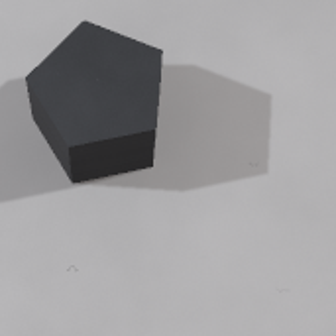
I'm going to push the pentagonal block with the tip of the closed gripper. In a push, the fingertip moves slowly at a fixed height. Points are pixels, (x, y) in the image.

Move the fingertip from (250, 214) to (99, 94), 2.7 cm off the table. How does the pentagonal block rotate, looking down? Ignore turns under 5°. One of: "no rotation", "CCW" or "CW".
no rotation
